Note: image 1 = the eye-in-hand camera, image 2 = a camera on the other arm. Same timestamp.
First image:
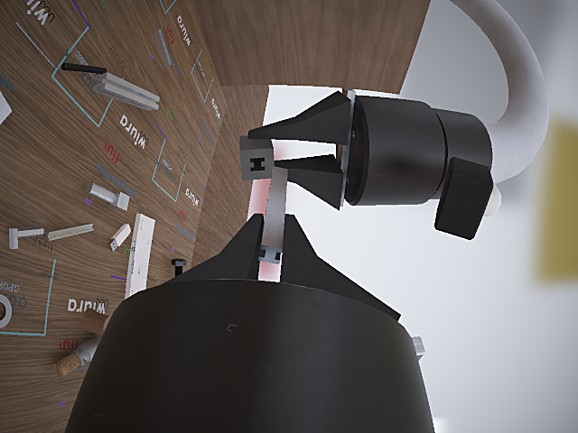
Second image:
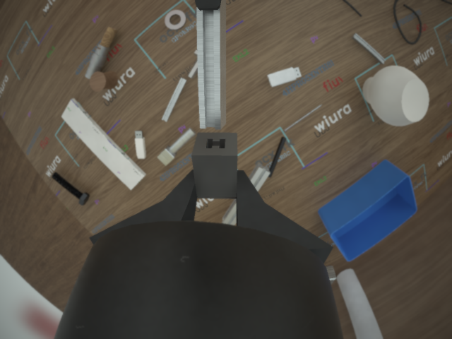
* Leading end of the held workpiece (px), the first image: (279, 174)
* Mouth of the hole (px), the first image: (257, 164)
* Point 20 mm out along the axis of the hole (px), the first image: (259, 179)
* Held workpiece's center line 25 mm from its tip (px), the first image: (276, 195)
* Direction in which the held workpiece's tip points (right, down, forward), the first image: [0.02, -0.57, 0.82]
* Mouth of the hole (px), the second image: (215, 143)
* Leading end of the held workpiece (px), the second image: (213, 125)
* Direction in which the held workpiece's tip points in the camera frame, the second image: [0.00, 0.87, 0.49]
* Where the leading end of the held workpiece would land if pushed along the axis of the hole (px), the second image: (214, 157)
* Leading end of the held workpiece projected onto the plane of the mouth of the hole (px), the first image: (276, 163)
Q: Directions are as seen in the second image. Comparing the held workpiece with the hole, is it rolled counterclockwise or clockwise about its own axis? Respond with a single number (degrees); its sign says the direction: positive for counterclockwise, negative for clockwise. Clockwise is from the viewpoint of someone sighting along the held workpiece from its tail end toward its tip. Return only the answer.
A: -12
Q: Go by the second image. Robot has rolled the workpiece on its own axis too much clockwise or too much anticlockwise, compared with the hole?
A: clockwise
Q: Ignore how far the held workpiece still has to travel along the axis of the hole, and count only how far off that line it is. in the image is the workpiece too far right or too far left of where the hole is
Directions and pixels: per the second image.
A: too far left
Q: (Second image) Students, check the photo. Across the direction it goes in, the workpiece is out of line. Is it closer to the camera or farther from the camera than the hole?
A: Closer
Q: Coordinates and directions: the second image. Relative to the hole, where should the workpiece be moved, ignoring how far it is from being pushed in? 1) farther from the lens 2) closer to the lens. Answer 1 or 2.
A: 1
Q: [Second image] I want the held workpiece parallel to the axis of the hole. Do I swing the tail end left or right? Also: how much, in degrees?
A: 1° left
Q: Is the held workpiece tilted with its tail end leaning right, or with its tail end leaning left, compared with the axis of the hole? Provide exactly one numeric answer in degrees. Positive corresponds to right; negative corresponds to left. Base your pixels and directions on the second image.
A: 1
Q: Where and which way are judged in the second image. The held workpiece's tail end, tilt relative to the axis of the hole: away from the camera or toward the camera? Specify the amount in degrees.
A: 10° away
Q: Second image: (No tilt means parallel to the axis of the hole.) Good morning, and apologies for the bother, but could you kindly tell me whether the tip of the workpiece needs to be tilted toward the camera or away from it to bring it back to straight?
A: Away
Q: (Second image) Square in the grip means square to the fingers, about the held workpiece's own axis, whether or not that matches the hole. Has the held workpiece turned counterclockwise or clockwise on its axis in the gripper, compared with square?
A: Clockwise
